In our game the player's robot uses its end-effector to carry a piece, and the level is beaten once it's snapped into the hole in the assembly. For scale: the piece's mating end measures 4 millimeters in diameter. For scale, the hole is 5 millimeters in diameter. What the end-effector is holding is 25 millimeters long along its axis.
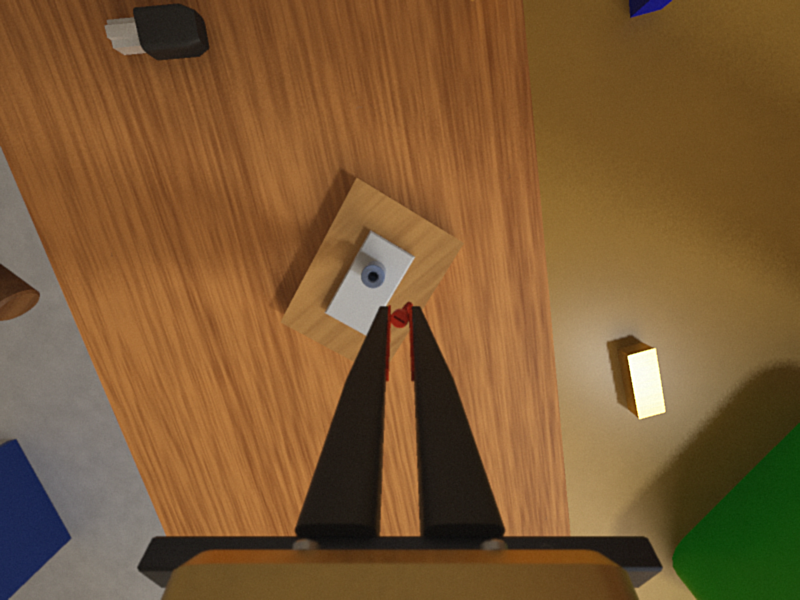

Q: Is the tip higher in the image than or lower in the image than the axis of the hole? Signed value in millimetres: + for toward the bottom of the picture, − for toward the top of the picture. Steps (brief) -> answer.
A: Tip at [409, 305], hole at [372, 276]
Gap along the axis ≈ 2.2 mm
Pushed straight in, it lands at [409, 304]
Its miss has a component of 27.7 px toward the bottom of the picture
Scale that way ≈ 2.04 px/mm
Offset = 27.7 / 2.04 = 13.6 mm
=> 13.6
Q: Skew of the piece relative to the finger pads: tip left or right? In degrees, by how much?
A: 11 degrees right
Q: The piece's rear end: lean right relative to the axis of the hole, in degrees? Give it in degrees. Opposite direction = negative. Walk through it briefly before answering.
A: Tip at [409, 305]
20 mm back along its center line: [401, 316]
If it were straight, that would be at [410, 317]
The difference has a component of 8.8 px left
At about 2.38 px/mm, that's 8.8 / 2.38 = 3.7 mm
Its rear end leans asin(3.7 / 20) = 11° that way, so its tip points right
=> -11
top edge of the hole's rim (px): [372, 271]
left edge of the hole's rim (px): [367, 276]
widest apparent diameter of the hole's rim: 11 px
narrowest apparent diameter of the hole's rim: 10 px
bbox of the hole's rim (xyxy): [367, 271, 378, 281]
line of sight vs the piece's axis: 16 degrees
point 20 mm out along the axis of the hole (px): [369, 284]
